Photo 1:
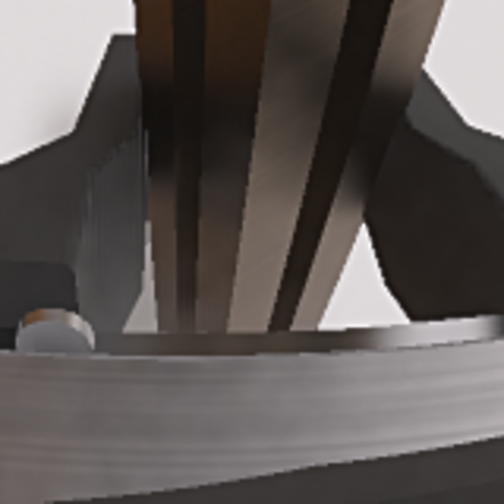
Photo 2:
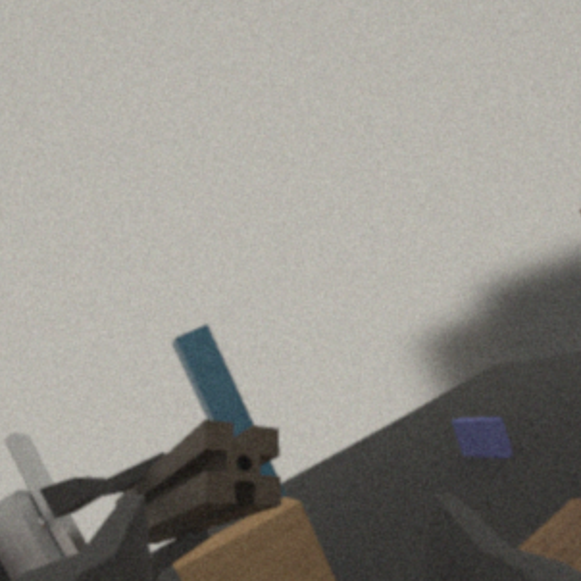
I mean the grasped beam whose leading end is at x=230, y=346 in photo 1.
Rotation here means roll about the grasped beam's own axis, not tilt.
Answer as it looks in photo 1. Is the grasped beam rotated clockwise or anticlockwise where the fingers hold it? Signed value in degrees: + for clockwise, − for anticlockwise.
-32
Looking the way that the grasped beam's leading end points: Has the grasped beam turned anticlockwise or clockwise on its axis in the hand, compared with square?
Anticlockwise
